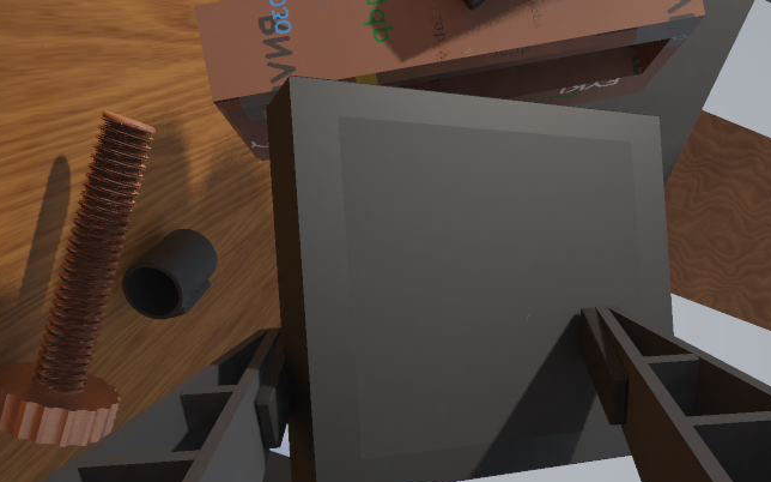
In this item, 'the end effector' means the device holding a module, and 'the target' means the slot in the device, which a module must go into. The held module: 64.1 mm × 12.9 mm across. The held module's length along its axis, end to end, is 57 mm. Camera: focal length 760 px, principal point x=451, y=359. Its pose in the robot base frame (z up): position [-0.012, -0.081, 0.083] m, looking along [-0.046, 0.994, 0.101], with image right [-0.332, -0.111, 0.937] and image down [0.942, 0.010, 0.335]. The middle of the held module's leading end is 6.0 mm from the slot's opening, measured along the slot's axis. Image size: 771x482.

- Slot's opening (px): x=465, y=91
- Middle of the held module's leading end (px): x=476, y=111
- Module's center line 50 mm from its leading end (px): x=497, y=424
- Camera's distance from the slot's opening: 13.6 cm
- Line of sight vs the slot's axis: 72 degrees
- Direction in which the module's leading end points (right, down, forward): [-0.07, -1.00, 0.00]
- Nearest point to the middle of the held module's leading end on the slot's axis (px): x=472, y=125
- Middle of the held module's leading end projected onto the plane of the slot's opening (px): x=469, y=74
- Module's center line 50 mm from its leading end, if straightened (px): x=536, y=419
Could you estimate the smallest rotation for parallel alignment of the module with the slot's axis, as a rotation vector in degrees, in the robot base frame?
[0, -7, 0]
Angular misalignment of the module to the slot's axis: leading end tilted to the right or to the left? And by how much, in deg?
Right, 7 degrees
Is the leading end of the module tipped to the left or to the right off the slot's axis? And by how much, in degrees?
Right, 7 degrees
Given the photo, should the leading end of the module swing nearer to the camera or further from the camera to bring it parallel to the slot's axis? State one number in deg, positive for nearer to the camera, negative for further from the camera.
1
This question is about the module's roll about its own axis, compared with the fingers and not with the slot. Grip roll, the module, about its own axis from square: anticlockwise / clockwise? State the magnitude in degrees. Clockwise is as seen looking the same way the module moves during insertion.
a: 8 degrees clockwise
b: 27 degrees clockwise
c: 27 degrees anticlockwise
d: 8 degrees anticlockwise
b
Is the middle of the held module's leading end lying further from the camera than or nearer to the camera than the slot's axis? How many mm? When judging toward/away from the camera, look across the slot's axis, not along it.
Nearer, 7.6 mm
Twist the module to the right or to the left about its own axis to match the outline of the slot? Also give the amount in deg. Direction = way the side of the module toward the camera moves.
Left, 24 degrees
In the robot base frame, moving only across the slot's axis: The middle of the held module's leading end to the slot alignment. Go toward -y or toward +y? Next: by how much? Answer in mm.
+y, 7.6 mm
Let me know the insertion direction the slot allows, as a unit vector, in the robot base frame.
[-0.86, 0.00, -0.51]
